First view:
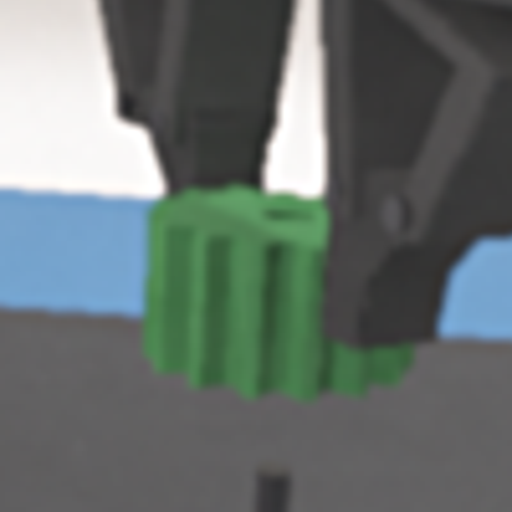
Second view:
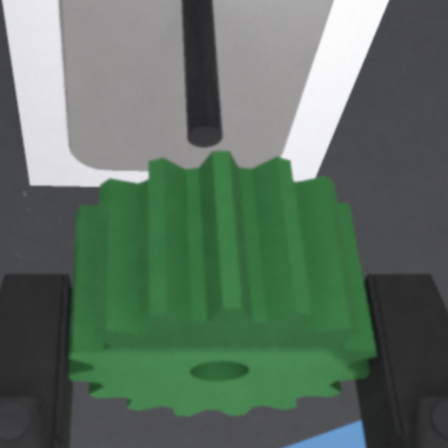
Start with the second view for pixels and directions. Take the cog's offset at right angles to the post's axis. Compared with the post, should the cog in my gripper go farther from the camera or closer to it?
It should go farther from the camera.
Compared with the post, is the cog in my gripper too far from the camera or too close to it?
It's too close to the camera.
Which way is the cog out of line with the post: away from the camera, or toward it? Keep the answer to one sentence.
It is out of line toward the camera.
